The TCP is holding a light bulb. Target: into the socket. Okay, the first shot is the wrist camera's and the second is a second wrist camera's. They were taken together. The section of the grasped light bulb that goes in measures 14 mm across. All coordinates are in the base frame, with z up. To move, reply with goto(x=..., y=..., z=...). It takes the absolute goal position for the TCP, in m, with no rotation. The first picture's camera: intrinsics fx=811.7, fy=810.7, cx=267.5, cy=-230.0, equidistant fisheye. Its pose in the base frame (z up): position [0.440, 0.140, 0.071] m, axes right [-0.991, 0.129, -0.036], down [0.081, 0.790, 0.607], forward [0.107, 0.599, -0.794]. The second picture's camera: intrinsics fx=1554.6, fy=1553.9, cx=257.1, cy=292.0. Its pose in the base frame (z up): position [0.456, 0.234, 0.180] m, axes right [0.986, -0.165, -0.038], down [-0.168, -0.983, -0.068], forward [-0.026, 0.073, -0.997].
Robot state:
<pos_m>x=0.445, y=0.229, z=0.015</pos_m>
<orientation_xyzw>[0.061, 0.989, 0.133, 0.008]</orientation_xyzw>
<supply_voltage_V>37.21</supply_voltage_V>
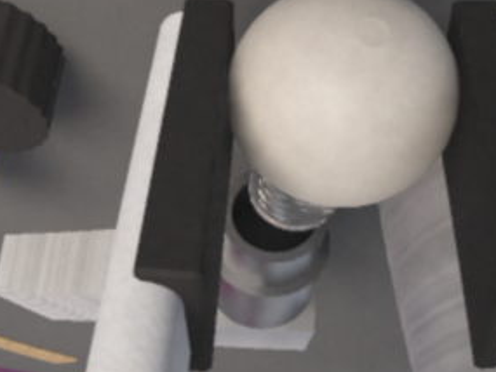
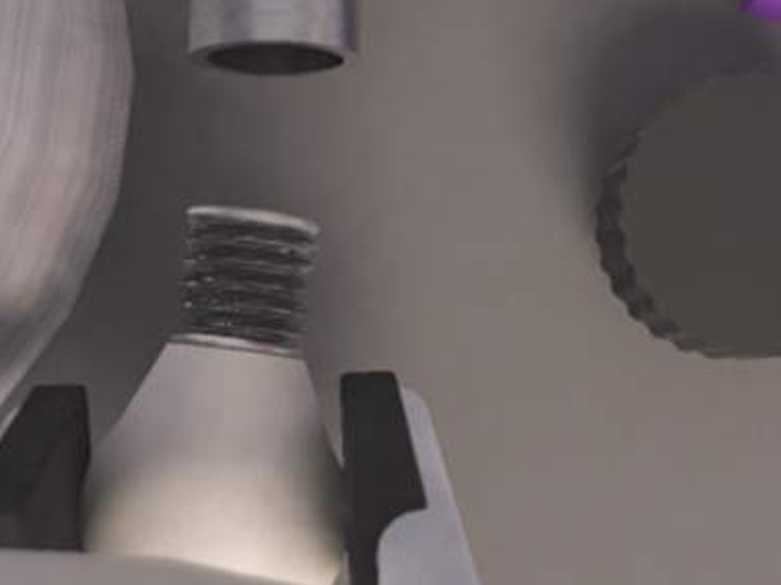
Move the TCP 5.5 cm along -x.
goto(x=0.390, y=0.229, z=0.015)
